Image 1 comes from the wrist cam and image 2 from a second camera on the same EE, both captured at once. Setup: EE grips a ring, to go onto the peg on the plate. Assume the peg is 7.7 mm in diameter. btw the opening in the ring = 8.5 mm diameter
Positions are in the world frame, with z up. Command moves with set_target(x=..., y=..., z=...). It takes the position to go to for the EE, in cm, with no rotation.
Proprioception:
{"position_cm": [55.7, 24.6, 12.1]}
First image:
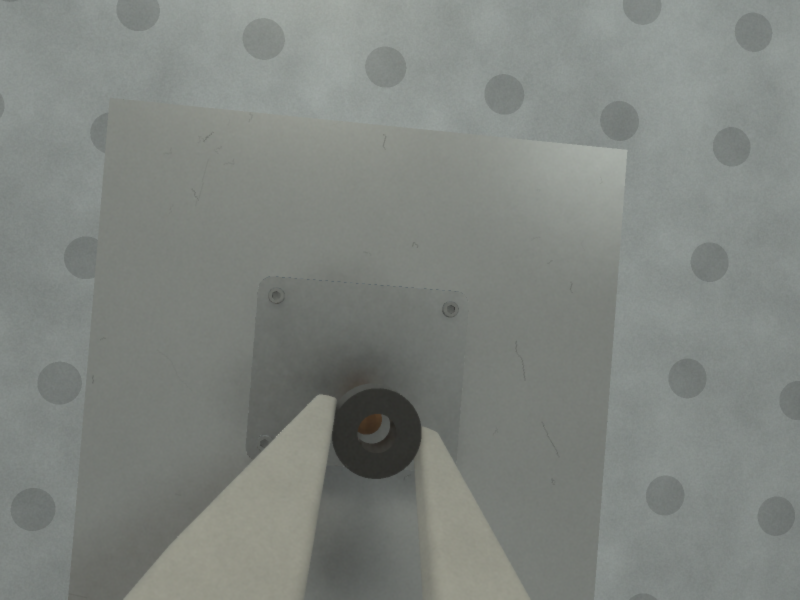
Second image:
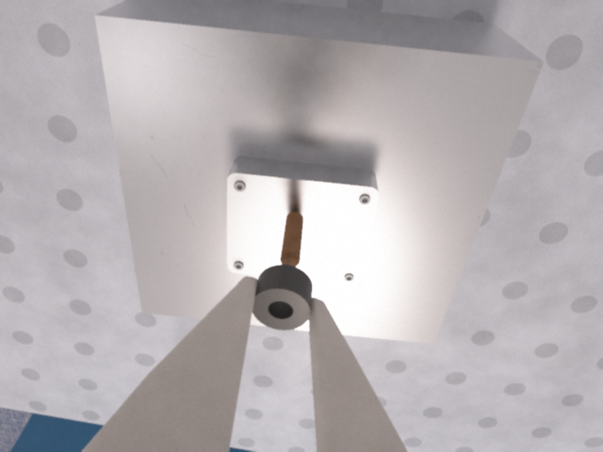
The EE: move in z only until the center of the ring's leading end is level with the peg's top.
set_target(x=55.7, y=24.6, z=11.0)
